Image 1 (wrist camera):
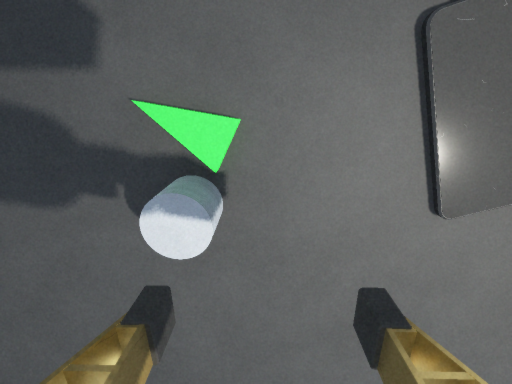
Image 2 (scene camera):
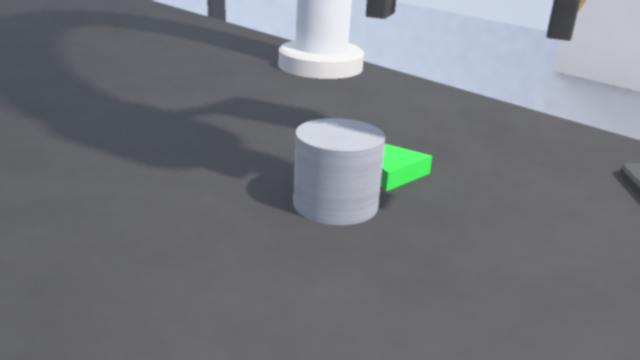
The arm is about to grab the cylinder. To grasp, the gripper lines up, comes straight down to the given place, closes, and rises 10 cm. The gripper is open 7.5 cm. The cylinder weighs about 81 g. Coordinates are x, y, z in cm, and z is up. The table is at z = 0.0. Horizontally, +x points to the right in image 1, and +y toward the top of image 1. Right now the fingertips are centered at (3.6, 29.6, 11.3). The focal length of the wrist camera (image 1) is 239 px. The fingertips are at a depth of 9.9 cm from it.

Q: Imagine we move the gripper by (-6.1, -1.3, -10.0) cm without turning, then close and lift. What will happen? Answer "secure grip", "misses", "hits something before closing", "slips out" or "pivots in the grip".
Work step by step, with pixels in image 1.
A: Open fingertips: (145, 223) and (235, 224)
Their height above the table: 1.3 cm
Way in: clear.
The fingers overlap it by 3.2 cm from their tips.
Width at the pads: 4.9 cm
Once gripped, the pads press on it about 5° from head-on.
Weight: about 81 g
Center of mass: (186, 214), 1.3 cm horizontally from the middle of where it's gripped
The pads can hold that.
Answer: secure grip

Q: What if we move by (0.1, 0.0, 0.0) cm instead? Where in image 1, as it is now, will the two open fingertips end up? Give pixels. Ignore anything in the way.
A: (176, 305) and (358, 307)

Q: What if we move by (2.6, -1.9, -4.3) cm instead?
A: (244, 276) and (368, 277)

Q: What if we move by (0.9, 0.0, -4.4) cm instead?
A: (215, 248) and (344, 248)

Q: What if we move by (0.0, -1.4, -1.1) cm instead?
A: (185, 310) and (342, 312)

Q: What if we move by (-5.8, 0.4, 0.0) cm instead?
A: (34, 294) and (212, 296)
